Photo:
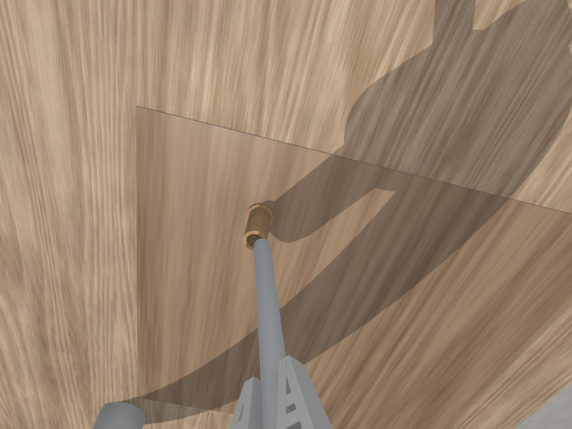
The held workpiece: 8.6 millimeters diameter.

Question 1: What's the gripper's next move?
Swing the held workpiece's rear end 7.6° left and 8.0° away from the camera, pivoting on its tip. Shift the held workpiece 4.4 mm left and 1.6 mm away from the camera. Then guide it straight in.

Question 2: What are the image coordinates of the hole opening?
(254, 240)

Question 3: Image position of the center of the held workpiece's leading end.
(262, 245)

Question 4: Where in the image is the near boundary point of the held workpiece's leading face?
(263, 238)

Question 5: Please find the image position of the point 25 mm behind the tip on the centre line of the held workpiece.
(264, 273)

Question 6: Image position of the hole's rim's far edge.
(253, 247)

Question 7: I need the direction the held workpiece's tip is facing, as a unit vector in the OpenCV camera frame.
[-0.11, -0.42, 0.90]

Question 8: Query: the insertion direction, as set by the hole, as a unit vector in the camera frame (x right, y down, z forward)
[0.04, -0.51, 0.86]

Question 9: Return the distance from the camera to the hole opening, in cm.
17.5 cm

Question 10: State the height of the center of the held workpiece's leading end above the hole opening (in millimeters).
5.1

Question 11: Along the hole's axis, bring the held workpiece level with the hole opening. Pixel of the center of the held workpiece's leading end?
(263, 240)

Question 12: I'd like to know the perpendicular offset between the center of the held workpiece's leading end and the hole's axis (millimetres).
4.7
